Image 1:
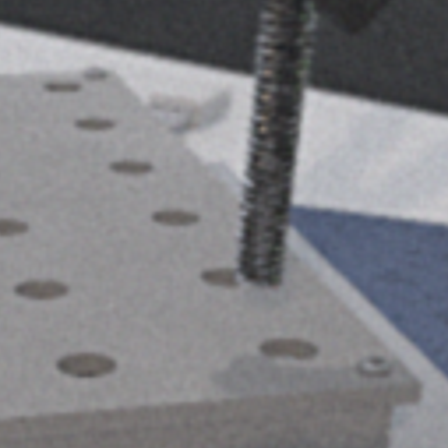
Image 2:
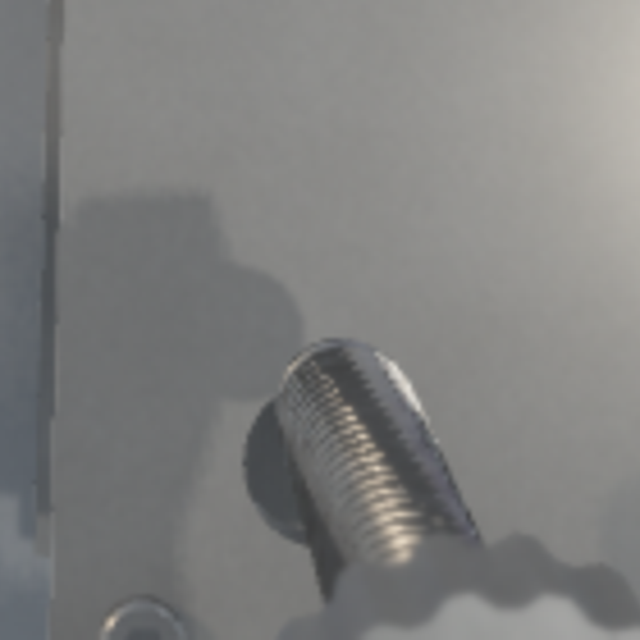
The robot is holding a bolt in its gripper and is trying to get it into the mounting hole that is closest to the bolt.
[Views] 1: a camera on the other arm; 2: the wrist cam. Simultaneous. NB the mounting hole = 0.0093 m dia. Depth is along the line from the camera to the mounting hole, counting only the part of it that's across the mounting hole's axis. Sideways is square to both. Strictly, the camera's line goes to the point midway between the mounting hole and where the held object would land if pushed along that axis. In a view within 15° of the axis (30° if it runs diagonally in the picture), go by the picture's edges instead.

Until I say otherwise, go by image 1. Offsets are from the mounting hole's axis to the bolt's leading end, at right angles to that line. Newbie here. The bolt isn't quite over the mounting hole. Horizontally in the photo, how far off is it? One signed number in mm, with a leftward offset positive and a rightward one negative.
+5.5 mm

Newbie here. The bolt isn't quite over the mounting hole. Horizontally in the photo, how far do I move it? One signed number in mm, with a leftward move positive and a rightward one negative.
-5.5 mm

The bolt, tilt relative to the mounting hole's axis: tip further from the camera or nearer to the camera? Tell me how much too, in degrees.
further, 1 deg

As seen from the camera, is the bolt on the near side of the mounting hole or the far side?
near

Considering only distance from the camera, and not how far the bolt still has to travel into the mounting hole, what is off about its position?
It is too close to the camera

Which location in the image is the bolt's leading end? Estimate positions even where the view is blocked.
(257, 280)

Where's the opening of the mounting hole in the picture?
(288, 349)

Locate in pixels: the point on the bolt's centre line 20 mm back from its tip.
(272, 152)

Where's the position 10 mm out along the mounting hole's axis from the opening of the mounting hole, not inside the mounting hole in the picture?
(293, 288)

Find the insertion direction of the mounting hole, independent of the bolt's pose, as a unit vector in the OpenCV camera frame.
[-0.04, 0.88, 0.48]

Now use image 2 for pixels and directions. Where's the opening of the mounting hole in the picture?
(319, 465)

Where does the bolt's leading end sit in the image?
(344, 409)

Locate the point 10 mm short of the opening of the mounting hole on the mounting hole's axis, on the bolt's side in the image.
(344, 515)

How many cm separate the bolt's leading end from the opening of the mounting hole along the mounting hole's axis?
1.17 cm

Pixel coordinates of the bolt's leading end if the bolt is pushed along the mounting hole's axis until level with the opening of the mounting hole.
(315, 359)

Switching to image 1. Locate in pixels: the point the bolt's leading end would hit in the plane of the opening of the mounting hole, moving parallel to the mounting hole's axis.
(252, 352)
